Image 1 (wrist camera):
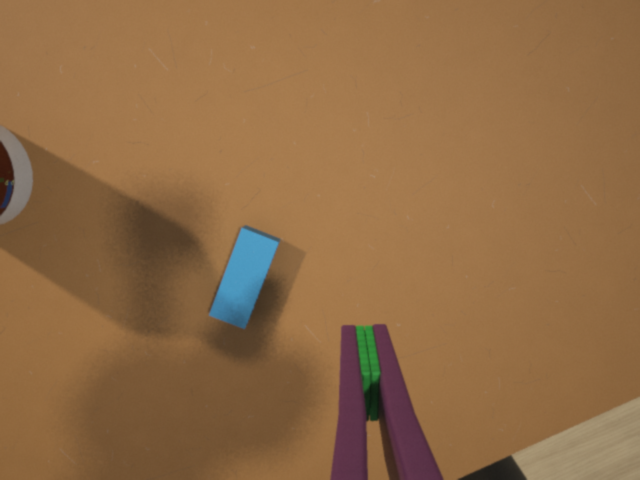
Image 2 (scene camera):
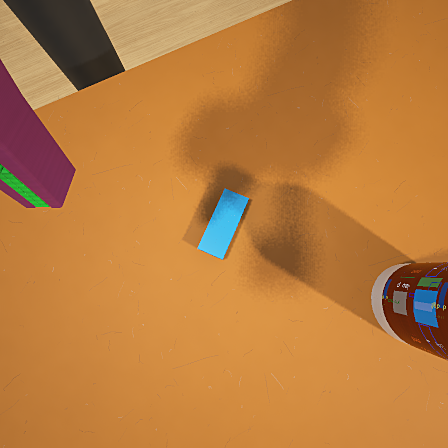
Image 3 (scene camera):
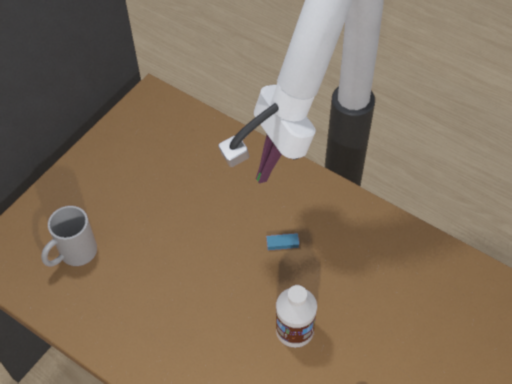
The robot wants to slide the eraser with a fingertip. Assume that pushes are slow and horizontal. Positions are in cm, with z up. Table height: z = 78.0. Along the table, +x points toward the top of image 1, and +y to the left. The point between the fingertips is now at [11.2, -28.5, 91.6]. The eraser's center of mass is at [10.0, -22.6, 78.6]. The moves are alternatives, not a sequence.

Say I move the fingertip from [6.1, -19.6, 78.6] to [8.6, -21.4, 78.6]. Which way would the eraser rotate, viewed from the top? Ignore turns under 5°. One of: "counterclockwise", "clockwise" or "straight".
straight

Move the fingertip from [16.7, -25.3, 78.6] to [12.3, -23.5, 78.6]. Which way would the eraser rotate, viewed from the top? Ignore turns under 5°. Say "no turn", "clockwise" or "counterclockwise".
no turn

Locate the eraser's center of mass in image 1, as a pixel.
[245, 276]

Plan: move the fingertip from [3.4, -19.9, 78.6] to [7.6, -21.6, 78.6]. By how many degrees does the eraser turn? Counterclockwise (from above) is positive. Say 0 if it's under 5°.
0

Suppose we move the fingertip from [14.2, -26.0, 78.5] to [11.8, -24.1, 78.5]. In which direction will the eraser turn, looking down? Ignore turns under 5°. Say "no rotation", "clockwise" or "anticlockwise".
no rotation

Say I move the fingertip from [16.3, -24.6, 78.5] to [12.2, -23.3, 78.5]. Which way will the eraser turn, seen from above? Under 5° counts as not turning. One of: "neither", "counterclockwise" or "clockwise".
neither

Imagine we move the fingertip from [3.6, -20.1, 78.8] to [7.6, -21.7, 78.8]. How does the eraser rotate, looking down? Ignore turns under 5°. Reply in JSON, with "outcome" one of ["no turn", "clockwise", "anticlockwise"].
{"outcome": "no turn"}

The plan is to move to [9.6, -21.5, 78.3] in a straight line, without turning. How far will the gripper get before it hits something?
About 13.8 cm
